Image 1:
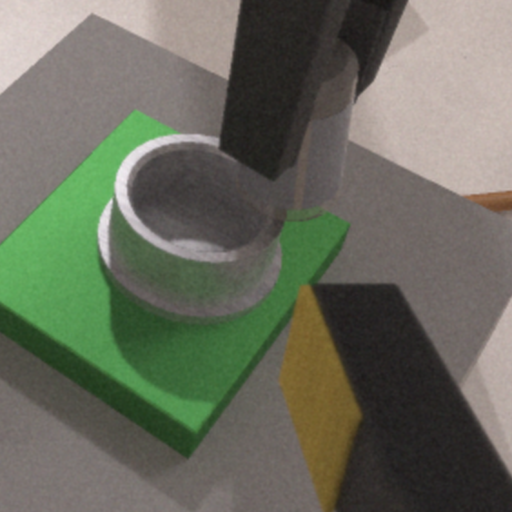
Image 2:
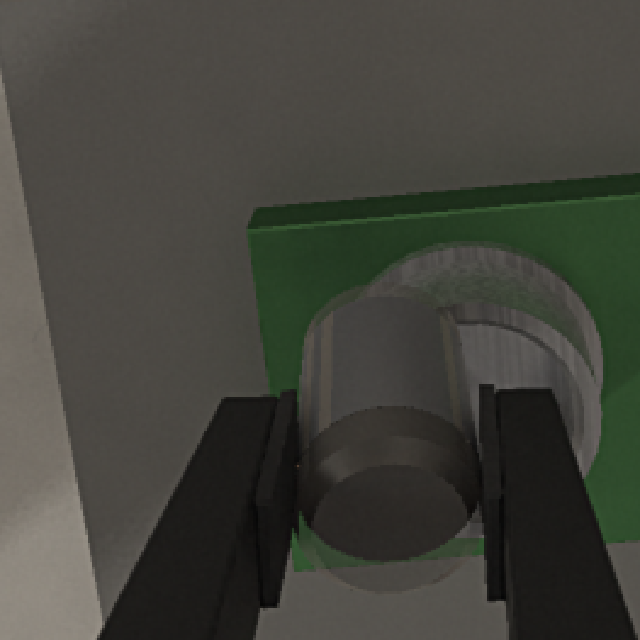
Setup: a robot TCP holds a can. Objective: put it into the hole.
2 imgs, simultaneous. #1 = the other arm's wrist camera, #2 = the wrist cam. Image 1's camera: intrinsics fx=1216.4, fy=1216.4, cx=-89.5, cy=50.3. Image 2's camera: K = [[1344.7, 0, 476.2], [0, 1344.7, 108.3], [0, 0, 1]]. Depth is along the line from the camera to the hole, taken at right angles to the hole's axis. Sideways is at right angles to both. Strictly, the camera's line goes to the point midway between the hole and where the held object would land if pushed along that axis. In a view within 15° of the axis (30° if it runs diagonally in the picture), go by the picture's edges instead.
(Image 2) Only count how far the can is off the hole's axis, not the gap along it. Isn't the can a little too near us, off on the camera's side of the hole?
Yes
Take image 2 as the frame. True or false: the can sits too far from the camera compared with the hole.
False
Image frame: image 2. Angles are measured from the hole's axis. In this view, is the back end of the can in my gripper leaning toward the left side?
No
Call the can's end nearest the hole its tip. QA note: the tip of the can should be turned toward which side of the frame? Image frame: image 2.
Right
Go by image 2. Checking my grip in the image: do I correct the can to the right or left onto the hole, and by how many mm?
Right, 12 mm
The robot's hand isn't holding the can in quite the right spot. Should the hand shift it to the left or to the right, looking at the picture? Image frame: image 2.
It should shift it to the right.
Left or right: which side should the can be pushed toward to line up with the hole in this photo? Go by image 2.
right
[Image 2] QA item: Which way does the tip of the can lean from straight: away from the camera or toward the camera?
The tip leans 6° toward the camera.
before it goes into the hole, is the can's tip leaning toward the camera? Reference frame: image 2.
yes
